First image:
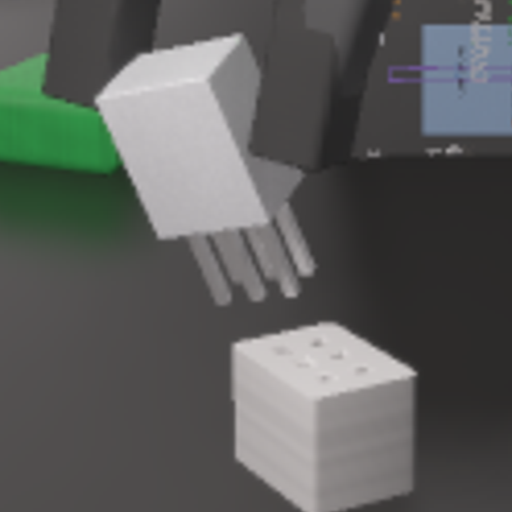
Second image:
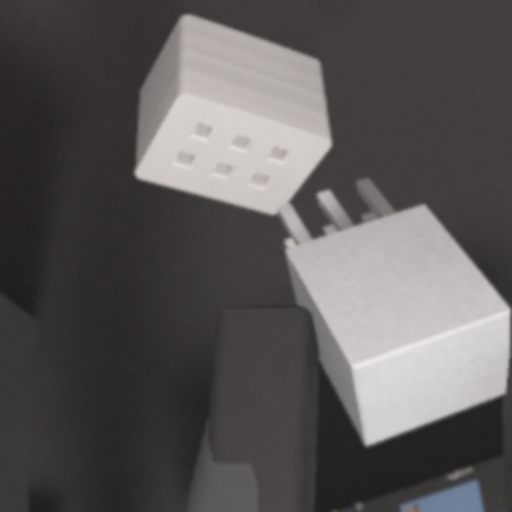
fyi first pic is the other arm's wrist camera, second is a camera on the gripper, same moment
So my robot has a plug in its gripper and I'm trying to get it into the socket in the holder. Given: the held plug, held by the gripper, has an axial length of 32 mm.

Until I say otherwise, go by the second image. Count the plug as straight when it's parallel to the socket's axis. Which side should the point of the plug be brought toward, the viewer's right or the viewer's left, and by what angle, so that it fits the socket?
The viewer's right, 14°

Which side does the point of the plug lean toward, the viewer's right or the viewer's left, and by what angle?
The viewer's left, 14°

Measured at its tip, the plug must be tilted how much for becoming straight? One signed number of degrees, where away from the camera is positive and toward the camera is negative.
-17°

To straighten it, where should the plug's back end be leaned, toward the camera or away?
It should be leaned away from the camera.

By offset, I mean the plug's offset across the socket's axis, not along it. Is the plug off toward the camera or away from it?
away

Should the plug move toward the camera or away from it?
toward

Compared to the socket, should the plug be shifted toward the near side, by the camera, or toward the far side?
Toward the near side, 5 mm.

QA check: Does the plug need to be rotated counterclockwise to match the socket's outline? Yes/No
No

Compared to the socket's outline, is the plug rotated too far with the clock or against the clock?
against

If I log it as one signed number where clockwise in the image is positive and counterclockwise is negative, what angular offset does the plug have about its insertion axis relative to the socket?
-35°

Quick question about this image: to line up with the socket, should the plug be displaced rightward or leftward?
It should be displaced leftward.

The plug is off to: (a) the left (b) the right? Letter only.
b
